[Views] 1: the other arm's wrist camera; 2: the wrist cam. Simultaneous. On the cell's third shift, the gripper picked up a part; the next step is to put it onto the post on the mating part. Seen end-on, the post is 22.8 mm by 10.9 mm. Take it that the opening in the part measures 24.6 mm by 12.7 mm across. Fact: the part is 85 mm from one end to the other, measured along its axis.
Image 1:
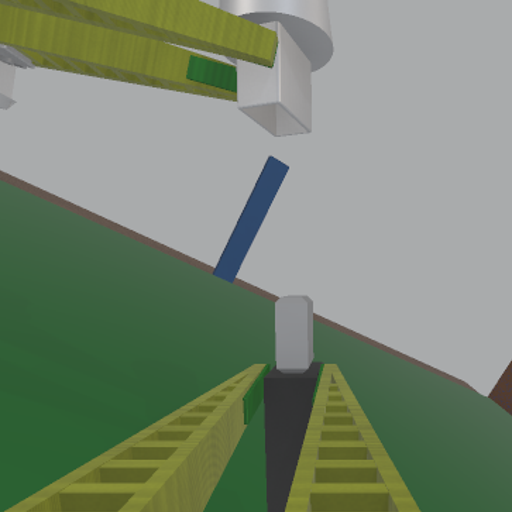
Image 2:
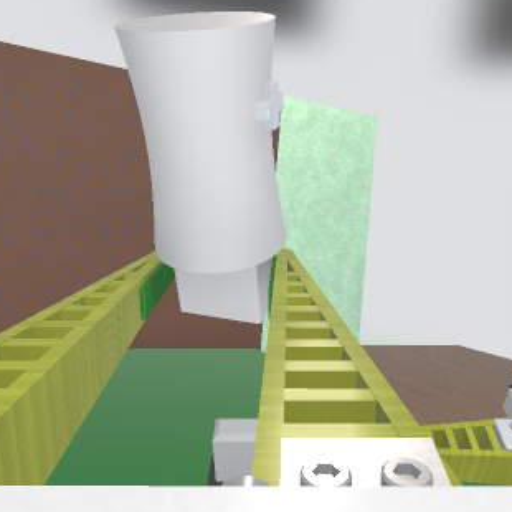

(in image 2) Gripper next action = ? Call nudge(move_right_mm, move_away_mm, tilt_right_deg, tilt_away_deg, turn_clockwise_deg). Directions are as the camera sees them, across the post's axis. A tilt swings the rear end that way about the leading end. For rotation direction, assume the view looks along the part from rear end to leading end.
nudge(2.8, 5.1, 3, 0, -18)

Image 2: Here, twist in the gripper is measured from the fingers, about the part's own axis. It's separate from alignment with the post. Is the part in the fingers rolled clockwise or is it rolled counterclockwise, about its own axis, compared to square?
Clockwise
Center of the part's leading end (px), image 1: x=276, y=121
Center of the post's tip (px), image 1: x=294, y=296
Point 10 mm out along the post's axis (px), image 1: x=294, y=267
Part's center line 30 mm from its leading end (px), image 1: x=275, y=28
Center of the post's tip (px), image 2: x=244, y=426
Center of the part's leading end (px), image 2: x=229, y=304
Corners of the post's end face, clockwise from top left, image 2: x=220, y=419, x=269, y=419, x=268, y=433, x=218, y=433
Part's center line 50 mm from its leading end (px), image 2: x=211, y=155
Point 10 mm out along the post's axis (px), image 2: x=243, y=406
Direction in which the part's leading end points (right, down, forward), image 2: [0.04, 0.88, 0.47]
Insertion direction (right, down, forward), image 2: [-0.01, 0.89, 0.47]
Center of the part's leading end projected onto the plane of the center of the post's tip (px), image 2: x=237, y=437
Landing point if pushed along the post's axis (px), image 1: x=280, y=296
